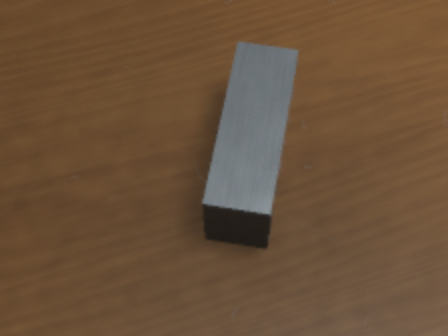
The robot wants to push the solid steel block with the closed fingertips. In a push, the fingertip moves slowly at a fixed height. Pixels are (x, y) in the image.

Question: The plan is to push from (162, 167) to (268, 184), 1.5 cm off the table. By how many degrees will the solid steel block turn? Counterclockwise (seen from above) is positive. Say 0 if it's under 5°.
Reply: 35

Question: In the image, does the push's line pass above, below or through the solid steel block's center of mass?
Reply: Below it

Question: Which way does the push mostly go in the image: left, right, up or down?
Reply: right
